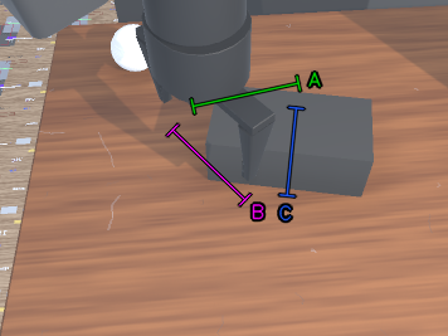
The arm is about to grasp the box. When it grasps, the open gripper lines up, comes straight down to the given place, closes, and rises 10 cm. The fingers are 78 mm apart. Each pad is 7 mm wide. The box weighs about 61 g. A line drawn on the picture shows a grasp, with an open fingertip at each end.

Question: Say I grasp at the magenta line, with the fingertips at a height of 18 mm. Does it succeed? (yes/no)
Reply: no
